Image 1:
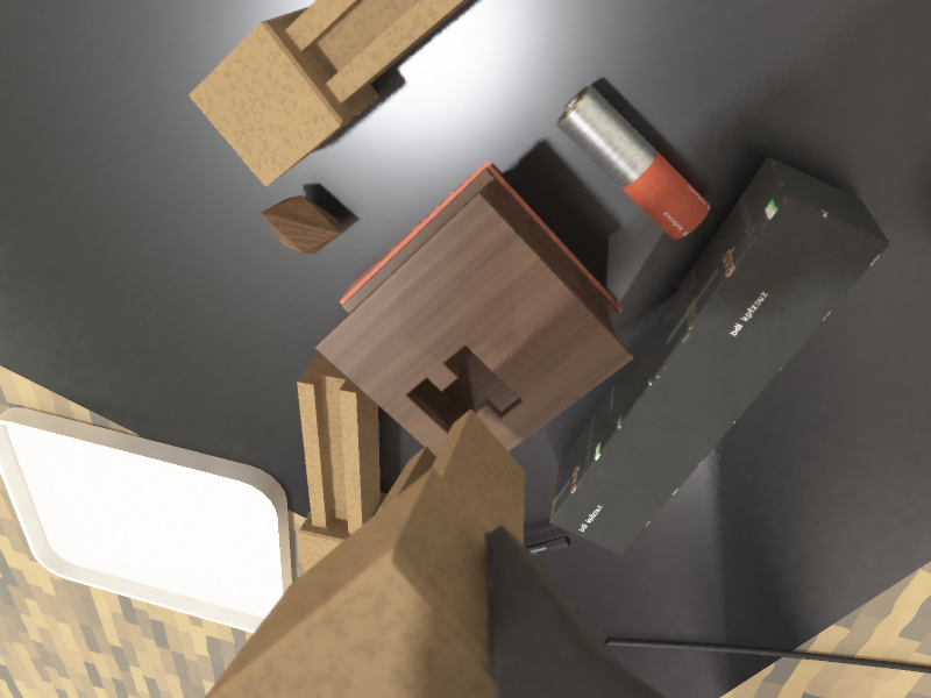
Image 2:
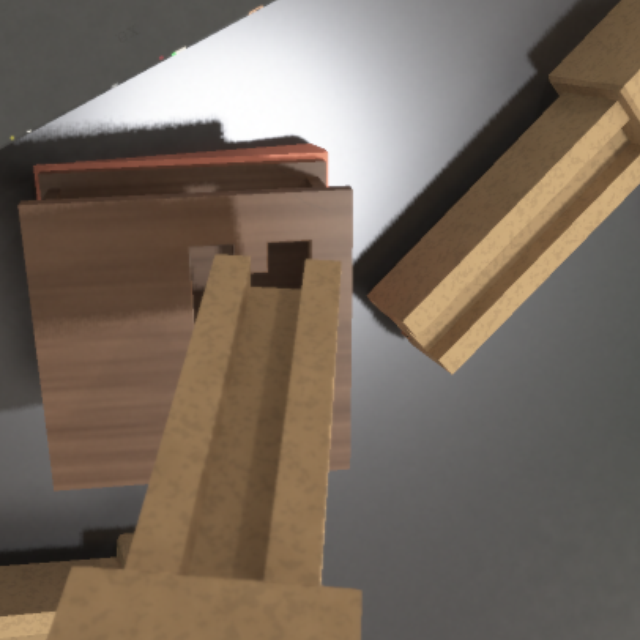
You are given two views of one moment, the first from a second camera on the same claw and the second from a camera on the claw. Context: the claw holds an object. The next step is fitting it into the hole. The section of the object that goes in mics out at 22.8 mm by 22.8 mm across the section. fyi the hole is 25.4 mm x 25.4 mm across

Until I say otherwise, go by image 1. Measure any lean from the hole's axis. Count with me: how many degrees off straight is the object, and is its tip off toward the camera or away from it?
18.3 degrees, away from the camera.

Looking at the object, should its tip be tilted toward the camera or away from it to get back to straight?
toward

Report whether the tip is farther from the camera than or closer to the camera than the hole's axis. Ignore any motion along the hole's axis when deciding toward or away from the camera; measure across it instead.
farther

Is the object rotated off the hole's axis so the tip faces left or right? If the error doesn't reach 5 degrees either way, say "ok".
ok

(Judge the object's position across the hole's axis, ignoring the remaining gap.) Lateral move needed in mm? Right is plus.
-4 mm

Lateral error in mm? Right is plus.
4 mm
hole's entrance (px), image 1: [464, 398]
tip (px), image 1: [466, 465]
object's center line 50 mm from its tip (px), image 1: [444, 534]
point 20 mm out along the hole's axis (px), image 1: [458, 433]
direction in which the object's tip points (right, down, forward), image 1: [0.09, -0.11, 0.99]
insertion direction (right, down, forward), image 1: [0.08, -0.42, 0.90]
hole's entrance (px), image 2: [252, 301]
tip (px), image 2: [277, 310]
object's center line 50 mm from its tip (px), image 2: [246, 500]
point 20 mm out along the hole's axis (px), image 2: [261, 333]
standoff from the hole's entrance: 26 mm
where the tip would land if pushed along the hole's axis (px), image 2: [262, 271]
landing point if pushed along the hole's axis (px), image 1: [473, 417]
